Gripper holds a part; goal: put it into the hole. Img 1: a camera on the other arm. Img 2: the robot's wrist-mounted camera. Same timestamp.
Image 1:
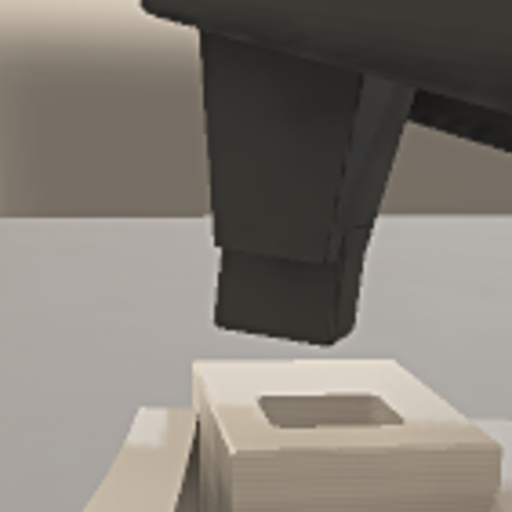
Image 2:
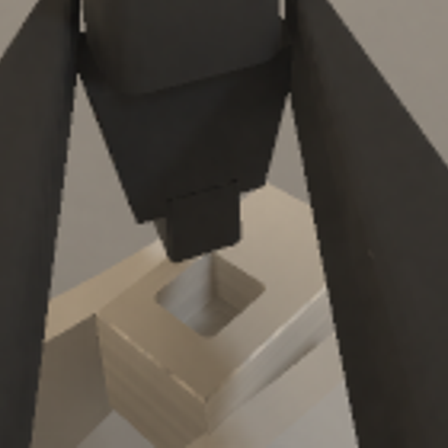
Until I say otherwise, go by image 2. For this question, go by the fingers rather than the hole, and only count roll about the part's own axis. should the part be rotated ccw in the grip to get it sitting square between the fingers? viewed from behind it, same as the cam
no
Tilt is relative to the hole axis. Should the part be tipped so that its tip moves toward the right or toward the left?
Its tip should move toward the right.
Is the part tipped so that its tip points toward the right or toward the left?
Its tip points toward the left.
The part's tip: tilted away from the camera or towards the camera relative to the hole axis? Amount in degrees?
5° away
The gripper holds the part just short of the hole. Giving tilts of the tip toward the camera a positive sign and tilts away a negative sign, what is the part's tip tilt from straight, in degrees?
-5°
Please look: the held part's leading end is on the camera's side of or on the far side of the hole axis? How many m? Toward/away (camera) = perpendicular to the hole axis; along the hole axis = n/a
0.0046 m to the far side
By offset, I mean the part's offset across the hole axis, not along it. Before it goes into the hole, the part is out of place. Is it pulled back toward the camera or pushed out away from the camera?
Pushed out
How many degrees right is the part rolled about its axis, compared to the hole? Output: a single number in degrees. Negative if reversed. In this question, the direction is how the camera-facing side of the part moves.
-24
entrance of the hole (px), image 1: (328, 410)
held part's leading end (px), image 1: (285, 330)
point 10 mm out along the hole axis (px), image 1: (330, 311)
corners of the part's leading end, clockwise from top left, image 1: (213, 327), (246, 315), (351, 333), (329, 347)
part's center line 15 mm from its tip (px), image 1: (305, 178)
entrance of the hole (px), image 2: (209, 292)
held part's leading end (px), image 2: (194, 227)
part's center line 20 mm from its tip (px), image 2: (186, 116)
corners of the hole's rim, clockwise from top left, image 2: (150, 297), (210, 250), (269, 287), (208, 341)
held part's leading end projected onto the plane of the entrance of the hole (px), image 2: (201, 272)
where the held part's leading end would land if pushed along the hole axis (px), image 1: (284, 405)
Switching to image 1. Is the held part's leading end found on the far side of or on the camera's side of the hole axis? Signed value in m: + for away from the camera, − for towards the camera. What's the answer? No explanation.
0.0014
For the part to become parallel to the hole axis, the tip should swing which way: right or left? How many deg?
6° right
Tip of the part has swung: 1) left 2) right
1
